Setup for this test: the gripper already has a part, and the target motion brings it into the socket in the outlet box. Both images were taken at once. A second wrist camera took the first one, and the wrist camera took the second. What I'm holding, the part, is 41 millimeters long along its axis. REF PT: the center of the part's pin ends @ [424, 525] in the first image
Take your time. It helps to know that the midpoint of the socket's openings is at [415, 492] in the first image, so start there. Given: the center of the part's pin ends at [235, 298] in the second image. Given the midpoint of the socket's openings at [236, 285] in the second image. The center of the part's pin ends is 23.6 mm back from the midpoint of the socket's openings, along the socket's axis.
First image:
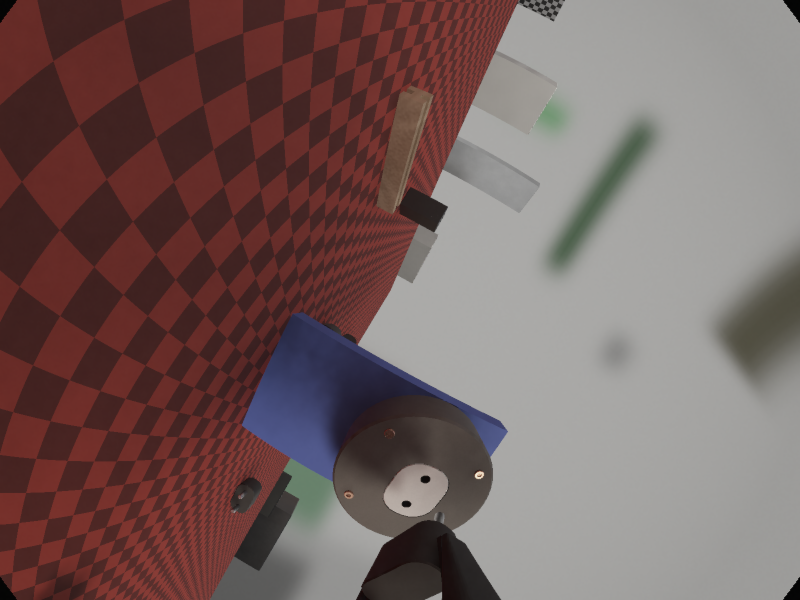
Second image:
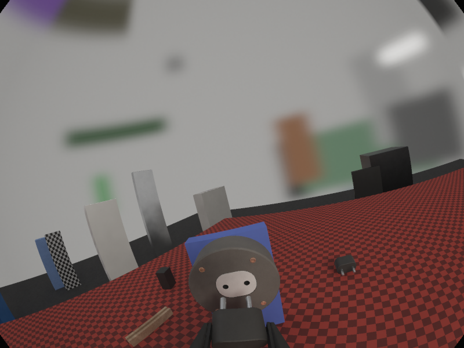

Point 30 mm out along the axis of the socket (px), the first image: [417, 530]
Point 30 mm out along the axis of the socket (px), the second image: [236, 307]

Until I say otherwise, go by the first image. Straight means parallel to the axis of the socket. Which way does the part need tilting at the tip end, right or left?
Left

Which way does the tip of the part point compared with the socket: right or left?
Right

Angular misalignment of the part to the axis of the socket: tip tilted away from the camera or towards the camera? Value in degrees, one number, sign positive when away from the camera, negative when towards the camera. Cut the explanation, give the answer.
7
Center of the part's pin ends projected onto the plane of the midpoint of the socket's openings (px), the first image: [422, 496]
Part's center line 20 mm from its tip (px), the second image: [237, 319]

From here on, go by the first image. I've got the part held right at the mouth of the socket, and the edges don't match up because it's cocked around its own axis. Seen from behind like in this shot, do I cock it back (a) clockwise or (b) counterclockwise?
b

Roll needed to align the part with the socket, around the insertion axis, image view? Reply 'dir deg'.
ccw 14

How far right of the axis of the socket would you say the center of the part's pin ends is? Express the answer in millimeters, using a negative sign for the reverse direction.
3.3

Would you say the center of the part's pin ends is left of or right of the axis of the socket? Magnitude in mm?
Right, 3.3 mm
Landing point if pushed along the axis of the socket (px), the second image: [235, 281]
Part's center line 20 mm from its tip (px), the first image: [415, 552]

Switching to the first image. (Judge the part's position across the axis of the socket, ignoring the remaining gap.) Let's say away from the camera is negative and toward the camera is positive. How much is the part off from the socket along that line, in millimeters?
-3.1 mm

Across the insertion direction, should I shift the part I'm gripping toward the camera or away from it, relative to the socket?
I should shift it toward the camera.
